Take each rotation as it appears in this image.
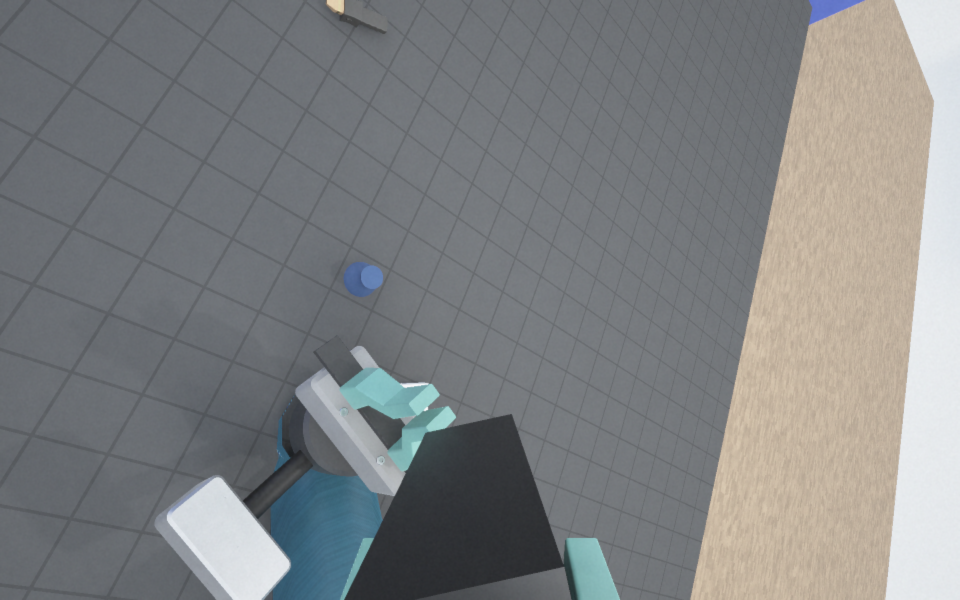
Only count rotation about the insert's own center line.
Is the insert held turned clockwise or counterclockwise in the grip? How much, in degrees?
12 degrees counterclockwise
